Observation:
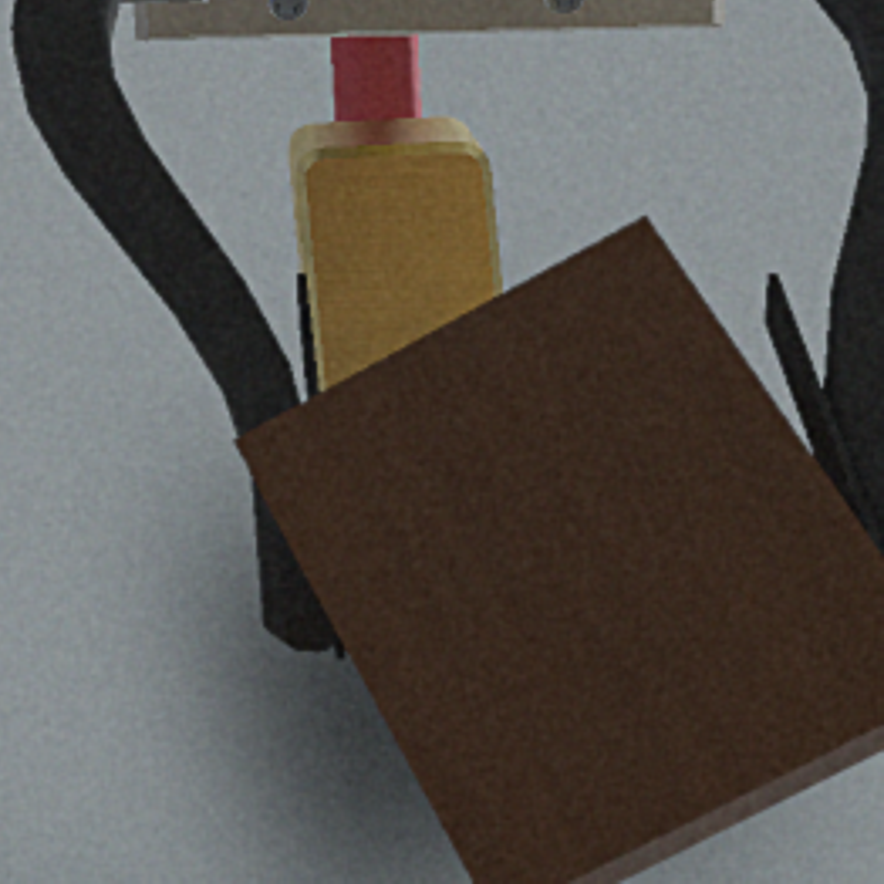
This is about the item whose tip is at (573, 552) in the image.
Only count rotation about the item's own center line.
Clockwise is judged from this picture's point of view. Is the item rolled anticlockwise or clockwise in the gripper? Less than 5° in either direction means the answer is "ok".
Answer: Anticlockwise
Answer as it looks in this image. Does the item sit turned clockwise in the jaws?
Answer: No
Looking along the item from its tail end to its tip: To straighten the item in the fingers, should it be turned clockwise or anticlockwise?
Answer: Anticlockwise
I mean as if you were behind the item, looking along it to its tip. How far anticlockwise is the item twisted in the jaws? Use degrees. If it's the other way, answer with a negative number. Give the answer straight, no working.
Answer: -26
